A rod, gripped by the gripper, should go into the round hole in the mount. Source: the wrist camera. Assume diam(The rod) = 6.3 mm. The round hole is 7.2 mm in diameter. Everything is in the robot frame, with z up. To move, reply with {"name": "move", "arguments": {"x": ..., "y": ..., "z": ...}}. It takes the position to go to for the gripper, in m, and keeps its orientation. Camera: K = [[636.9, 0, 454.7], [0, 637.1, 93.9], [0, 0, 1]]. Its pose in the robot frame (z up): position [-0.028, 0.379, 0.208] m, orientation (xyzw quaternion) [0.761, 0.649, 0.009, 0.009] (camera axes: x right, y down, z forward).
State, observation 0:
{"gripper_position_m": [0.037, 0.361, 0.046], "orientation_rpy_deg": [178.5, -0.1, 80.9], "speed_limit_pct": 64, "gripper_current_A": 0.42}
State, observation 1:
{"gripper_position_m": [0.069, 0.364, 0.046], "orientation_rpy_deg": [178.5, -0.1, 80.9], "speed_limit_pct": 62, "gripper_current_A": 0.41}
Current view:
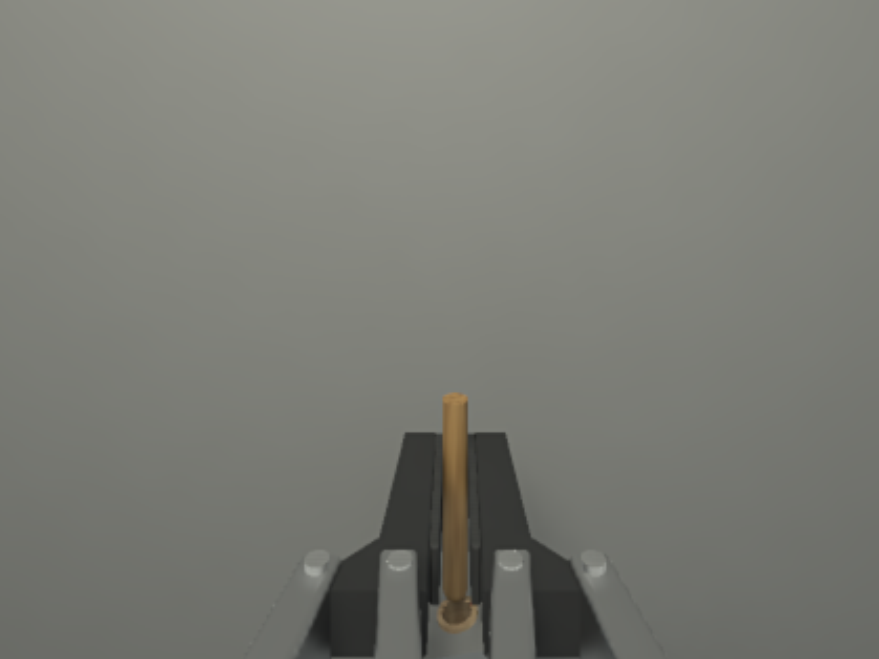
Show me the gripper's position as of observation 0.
[0.037, 0.361, 0.046]
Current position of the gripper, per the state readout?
[0.069, 0.364, 0.046]
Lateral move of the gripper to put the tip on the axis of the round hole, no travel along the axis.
{"name": "move", "arguments": {"x": 0.069, "y": 0.364, "z": 0.047}}
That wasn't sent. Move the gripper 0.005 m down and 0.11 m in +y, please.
{"name": "move", "arguments": {"x": 0.069, "y": 0.474, "z": 0.041}}
